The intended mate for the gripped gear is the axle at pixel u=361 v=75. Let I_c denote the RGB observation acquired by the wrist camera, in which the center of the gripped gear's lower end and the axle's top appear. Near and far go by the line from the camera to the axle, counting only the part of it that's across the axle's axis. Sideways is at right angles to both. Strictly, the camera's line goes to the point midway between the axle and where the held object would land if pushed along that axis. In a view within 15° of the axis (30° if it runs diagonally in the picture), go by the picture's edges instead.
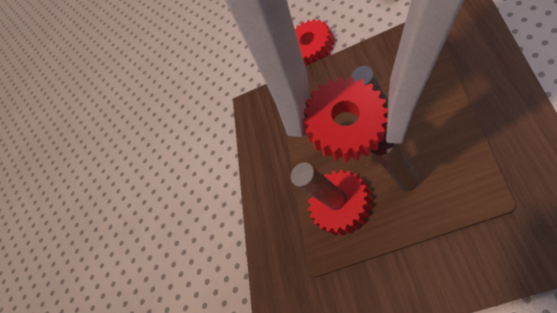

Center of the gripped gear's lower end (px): (346,124)
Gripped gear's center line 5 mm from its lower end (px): (345,118)
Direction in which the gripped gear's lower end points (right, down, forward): [-0.03, 0.35, 0.94]
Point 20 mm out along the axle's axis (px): (344,46)
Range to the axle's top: 17.4 cm
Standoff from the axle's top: 8 mm
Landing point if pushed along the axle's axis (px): (353,133)

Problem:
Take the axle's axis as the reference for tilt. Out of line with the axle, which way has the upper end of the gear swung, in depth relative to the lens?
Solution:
Toward the lens

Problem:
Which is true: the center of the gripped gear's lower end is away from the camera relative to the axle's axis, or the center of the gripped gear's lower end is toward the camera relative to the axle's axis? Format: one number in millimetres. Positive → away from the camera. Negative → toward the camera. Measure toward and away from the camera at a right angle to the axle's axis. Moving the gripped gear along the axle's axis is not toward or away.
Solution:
-23

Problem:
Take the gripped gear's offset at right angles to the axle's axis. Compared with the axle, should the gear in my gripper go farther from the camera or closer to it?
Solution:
It should go farther from the camera.

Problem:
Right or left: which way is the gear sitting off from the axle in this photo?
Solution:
left

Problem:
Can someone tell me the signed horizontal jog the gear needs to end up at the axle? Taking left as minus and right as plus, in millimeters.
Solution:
+17 mm

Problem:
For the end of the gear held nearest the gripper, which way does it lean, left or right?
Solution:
right

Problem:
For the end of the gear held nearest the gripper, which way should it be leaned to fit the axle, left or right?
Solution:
left
